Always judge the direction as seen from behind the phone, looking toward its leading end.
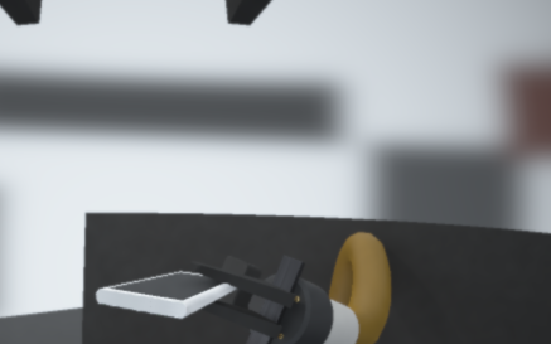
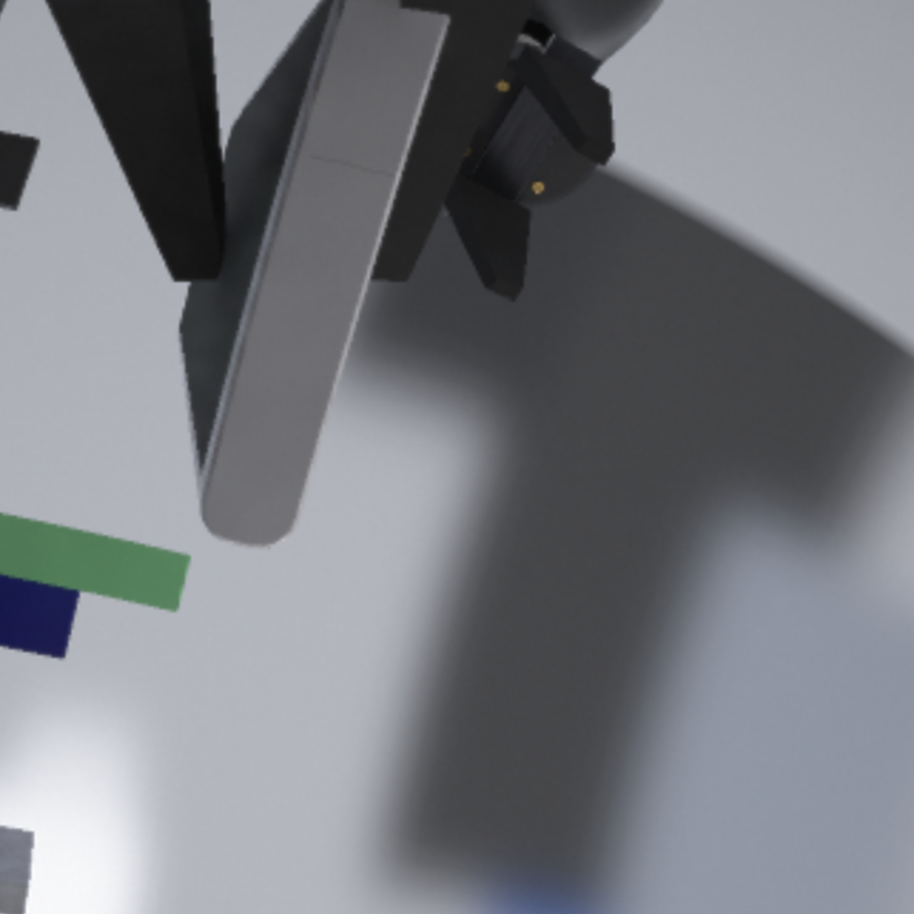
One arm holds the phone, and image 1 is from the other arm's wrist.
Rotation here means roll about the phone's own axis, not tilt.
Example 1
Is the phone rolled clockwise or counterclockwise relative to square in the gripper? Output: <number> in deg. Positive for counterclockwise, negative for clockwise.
-15
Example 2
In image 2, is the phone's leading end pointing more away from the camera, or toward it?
away
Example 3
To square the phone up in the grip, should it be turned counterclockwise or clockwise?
counterclockwise
